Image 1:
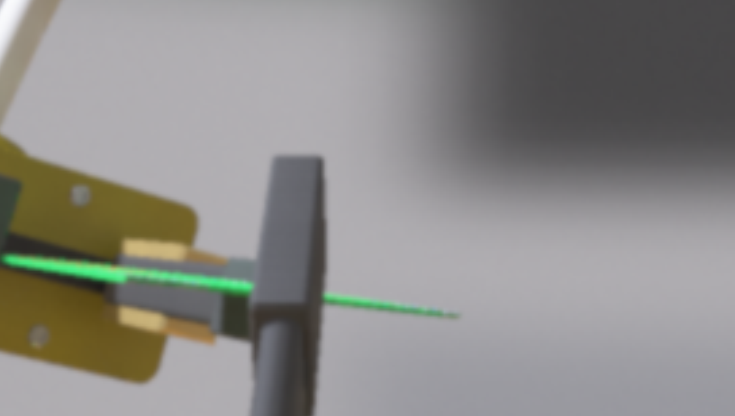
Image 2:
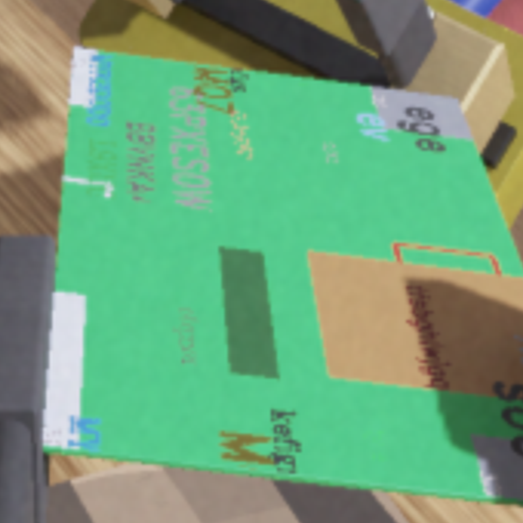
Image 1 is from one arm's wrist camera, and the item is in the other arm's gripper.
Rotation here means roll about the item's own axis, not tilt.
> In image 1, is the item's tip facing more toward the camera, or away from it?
Toward
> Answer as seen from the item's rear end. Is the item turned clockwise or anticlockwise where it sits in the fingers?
Clockwise
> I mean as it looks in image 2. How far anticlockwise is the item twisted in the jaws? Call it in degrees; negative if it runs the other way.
-8
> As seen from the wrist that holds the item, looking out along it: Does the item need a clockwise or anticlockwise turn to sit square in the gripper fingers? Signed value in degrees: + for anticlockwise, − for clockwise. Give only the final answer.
8
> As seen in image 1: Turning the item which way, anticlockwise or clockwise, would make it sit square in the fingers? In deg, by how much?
Clockwise, 8 deg
